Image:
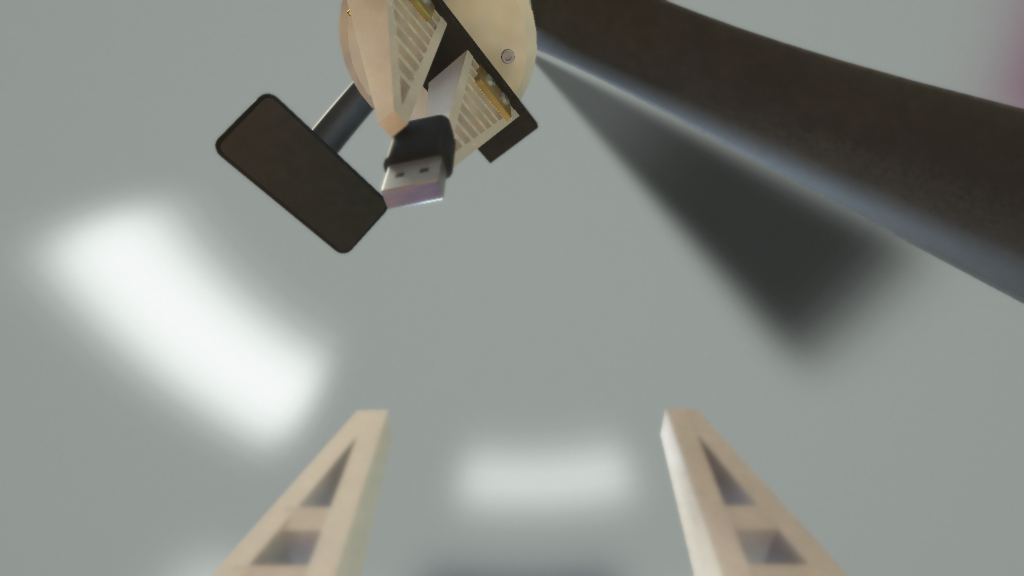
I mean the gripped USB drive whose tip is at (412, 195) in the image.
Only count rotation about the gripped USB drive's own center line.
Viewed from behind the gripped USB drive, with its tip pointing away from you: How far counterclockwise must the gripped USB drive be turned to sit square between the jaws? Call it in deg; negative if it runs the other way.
-27
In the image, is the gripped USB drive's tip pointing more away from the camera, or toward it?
toward
